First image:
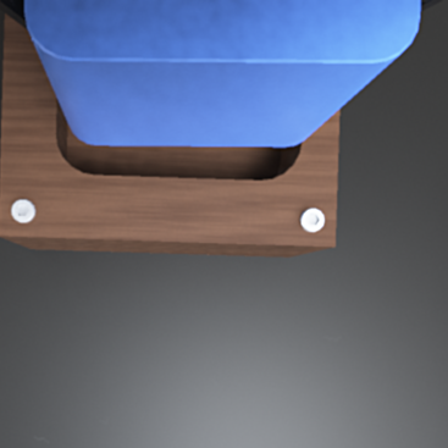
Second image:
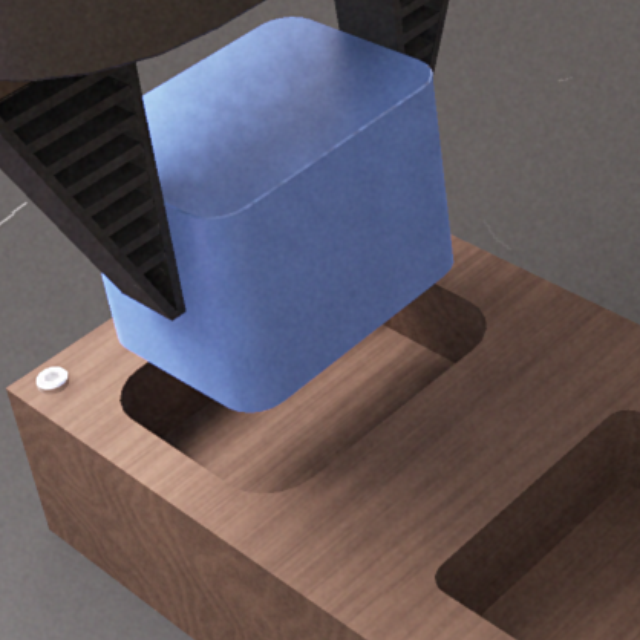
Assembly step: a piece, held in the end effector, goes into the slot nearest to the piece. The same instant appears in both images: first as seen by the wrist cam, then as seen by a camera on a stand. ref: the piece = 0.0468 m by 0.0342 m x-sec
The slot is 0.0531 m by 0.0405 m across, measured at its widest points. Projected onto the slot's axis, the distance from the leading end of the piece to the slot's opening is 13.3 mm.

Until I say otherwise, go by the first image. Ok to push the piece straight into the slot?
Yes. It's lined up and straight, so guide it straight in.
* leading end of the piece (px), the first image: [191, 55]
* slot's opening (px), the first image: [180, 83]
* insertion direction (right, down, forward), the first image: [0.00, 0.00, 1.00]
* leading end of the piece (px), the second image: [288, 296]
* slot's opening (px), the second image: [305, 358]
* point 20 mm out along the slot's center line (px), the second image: [287, 259]
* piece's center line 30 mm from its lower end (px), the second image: [258, 136]
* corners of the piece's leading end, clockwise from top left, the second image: [103, 336], [315, 188], [468, 258], [256, 425]
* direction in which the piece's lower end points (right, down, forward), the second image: [0.10, 0.82, 0.56]
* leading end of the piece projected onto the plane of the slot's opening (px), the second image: [299, 361]
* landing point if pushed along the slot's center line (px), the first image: [185, 85]
